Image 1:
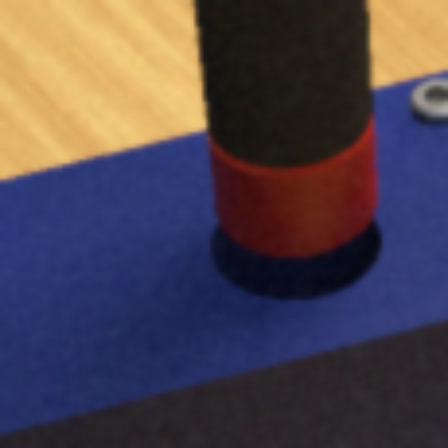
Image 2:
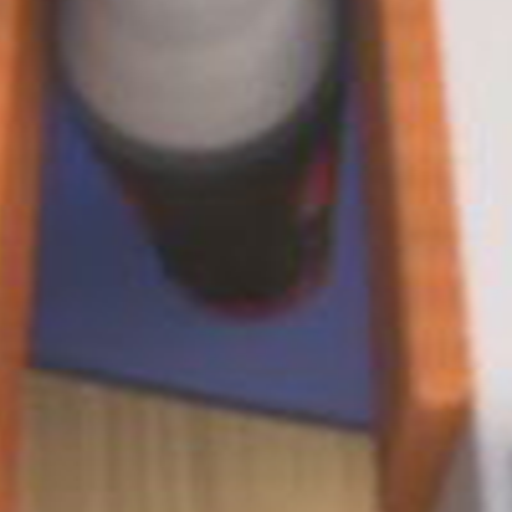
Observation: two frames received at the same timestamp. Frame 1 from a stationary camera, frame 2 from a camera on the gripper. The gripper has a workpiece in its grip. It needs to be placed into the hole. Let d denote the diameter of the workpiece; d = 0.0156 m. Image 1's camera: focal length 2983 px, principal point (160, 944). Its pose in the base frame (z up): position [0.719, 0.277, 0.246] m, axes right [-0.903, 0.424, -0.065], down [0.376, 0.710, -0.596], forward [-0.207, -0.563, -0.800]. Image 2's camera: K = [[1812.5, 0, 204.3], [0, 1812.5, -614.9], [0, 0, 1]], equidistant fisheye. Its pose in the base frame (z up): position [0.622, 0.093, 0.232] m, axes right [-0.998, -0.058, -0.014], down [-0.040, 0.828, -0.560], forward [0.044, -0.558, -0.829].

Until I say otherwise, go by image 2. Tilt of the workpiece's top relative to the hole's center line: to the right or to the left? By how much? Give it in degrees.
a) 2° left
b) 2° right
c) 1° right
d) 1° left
a
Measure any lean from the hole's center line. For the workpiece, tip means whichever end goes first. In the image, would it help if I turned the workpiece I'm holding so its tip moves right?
No
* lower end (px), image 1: (296, 209)
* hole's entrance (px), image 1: (295, 242)
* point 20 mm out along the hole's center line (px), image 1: (289, 71)
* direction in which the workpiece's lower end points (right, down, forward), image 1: [0.10, 0.58, 0.81]
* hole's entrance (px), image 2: (245, 239)
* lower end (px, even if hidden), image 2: (246, 237)
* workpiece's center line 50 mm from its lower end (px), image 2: (225, 147)
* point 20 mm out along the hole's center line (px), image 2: (247, 212)
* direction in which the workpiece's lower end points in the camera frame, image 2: [0.05, 0.56, 0.83]
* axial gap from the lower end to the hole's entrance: 4.3 mm
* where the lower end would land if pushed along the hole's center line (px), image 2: (246, 243)
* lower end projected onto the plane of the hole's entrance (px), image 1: (298, 244)
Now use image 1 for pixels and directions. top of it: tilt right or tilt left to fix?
right
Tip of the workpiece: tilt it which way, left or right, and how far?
2° to the left
